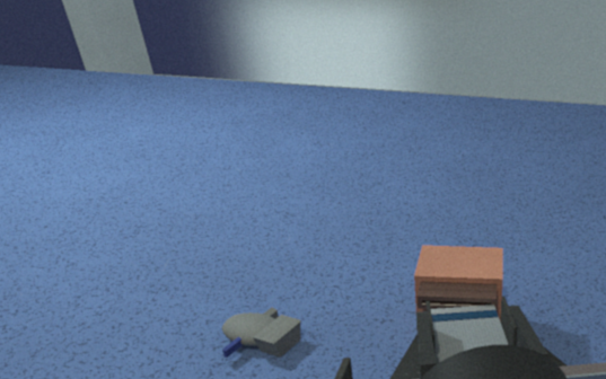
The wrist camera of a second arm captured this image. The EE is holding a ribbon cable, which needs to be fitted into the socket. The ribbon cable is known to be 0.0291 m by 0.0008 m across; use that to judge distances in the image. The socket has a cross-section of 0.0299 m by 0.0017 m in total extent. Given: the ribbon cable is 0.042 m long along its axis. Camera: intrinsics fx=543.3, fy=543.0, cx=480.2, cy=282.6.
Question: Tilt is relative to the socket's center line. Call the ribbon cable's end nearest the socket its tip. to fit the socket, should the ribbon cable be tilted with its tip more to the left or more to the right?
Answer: right
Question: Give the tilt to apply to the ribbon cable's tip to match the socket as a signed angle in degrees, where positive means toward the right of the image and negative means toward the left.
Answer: +11°
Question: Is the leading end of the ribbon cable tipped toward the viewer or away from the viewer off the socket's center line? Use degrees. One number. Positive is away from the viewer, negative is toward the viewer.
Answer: 4
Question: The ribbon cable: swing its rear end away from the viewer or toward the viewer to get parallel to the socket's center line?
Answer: away
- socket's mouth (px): (456, 303)
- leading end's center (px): (461, 307)
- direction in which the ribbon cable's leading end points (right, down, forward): [-0.16, -0.48, 0.86]
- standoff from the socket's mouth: 3.0 mm
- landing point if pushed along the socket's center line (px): (461, 304)
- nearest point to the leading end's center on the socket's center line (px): (456, 307)
